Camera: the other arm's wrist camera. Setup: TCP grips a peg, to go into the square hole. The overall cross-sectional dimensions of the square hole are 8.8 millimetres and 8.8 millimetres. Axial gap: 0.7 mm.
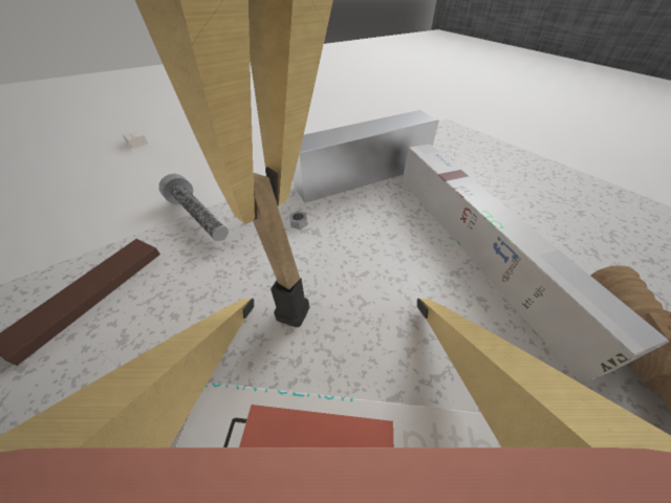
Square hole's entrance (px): [286, 283]
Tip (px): [289, 280]
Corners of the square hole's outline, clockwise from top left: [282, 274], [297, 279], [290, 292], [274, 287]
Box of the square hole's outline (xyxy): [274, 274, 297, 292]
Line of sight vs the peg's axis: 42°
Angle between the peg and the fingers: 15°
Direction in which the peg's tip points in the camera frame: [0.11, 0.71, 0.70]
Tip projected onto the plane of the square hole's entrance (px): [289, 281]
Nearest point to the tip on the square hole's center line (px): [286, 282]
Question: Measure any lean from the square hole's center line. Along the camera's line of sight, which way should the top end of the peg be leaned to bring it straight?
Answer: Toward the camera
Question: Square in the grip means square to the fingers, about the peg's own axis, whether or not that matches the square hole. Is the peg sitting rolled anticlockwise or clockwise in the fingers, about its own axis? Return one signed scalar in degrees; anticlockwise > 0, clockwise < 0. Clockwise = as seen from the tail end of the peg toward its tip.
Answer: 3
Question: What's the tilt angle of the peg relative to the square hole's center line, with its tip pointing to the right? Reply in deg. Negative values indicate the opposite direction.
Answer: 5
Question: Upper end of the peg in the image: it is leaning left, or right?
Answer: left
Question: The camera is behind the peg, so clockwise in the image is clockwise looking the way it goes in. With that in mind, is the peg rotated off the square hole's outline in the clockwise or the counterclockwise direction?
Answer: It's rotated off in the clockwise direction.
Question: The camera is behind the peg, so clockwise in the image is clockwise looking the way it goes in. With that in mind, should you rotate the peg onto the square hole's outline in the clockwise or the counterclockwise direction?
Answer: Rotate it in the counterclockwise direction.
